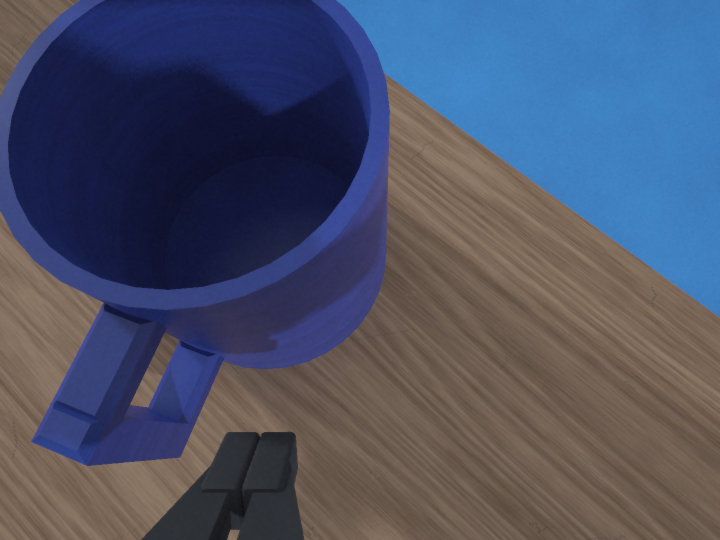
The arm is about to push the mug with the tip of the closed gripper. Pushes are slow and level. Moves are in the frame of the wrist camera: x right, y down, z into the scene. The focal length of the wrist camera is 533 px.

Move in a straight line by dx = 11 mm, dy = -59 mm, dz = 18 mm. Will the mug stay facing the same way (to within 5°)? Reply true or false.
false

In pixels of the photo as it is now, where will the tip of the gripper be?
(324, 164)

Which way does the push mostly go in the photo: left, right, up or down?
up

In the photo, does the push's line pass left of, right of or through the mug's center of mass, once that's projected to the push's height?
Right of it
